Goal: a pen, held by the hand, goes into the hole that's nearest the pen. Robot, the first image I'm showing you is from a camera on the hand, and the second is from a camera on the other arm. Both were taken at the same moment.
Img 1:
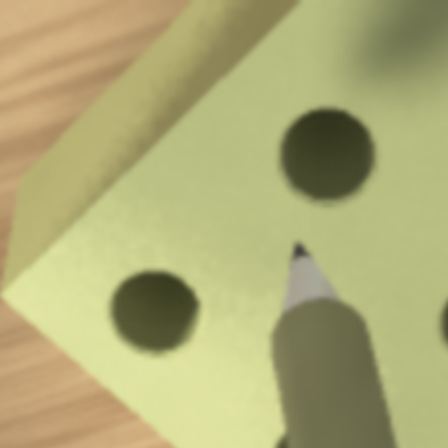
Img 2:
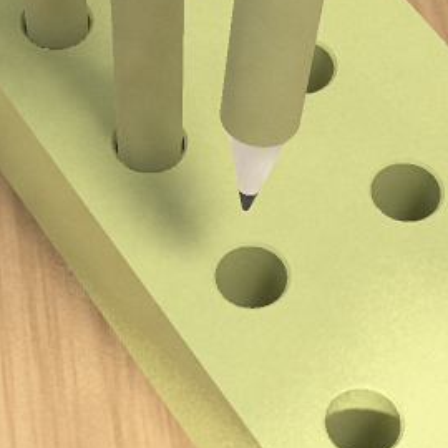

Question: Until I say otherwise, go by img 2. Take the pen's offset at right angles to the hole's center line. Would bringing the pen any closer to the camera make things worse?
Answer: Yes

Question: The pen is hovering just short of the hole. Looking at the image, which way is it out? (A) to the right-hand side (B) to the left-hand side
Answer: B

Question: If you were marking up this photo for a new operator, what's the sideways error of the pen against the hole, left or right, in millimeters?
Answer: Left, 1.5 mm

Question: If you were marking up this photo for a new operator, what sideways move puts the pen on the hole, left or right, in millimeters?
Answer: Right, 1.5 mm

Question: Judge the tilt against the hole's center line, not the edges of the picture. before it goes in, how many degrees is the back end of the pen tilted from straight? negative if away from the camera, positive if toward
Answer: -5.7°

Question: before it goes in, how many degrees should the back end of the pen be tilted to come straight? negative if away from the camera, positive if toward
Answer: +5.7°

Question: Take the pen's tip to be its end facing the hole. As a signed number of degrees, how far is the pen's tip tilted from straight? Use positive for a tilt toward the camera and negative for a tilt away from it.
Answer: +5.7°

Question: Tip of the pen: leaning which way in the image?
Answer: Left
